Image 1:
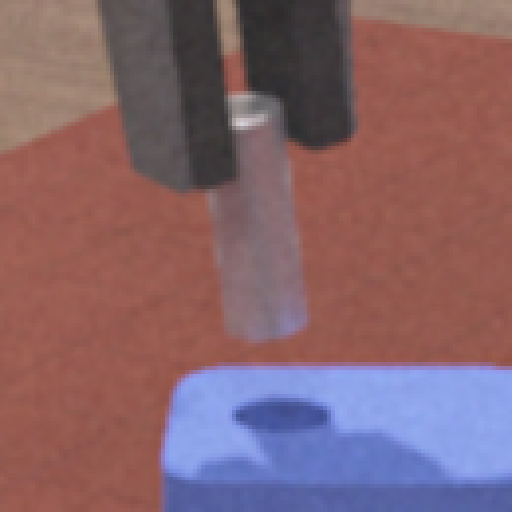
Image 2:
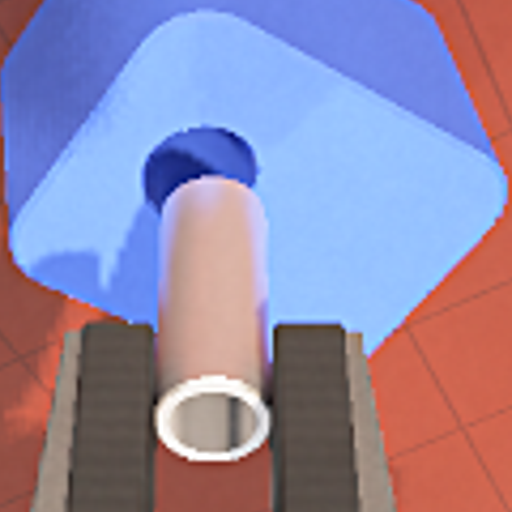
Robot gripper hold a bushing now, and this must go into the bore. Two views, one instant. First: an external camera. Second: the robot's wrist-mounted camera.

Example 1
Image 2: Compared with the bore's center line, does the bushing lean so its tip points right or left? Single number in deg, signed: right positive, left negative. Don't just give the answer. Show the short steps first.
Tip at (213, 219)
20 mm back along its center line: (213, 350)
If it were straight, that would be at (241, 348)
The difference has a component of 27.7 px left
At about 10.58 px/mm, that's 27.7 / 10.58 = 2.6 mm
Its back end leans asin(2.6 / 20) = 7° that way, so its tip points right
Answer: 7

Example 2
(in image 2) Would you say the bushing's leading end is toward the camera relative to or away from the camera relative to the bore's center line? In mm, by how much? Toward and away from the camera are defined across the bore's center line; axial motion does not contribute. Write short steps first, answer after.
Image 2: tip at (213, 219), bore at (200, 177)
Image 1: tip at (267, 322), bore at (282, 414)
Let g be the gap along the axis, d the offset away from image 2's camera, and s the offset to the right in image 2
s ≈ 0.4 mm
In image 2 it looks 4.5 mm out along the axis: 0.6 g + 0.8 d = 4.5
In image 1 it looks 11.8 mm out along the axis: 0.93 g - 0.26 d + 0.24 s = 11.8
Solving: g = 11.7 mm, d = -3.2 mm
Answer: toward, 3.2 mm
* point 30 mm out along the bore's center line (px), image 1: (280, 193)
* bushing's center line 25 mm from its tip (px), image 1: (243, 143)
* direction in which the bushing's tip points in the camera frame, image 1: [0.11, 0.91, 0.40]
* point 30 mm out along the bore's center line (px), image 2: (240, 361)
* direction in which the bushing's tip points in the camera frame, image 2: [0.00, -0.70, 0.72]
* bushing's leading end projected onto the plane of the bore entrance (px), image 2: (199, 153)
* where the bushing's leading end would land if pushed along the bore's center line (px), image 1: (268, 407)
